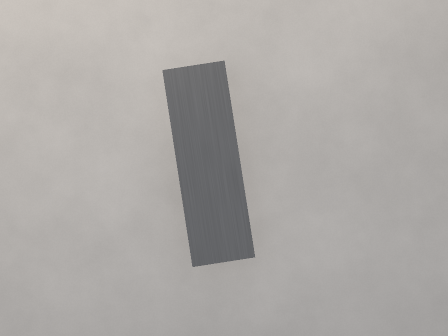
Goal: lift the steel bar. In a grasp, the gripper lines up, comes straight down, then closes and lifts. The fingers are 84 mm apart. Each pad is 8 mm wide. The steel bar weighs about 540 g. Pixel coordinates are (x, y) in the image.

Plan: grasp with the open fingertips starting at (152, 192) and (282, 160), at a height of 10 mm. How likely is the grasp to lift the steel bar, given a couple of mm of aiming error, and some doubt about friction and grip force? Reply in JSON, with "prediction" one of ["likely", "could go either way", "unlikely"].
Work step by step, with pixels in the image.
Way in: clear.
The fingers overlap it by 5 mm from their tips.
Width at the pads: 38 mm
Once gripped, the pads press on it head-on.
Weight: about 540 g
Center of mass: (209, 164), 9 mm horizontally from the middle of where it's gripped
The pads can hold that.
Answer: {"prediction": "likely"}
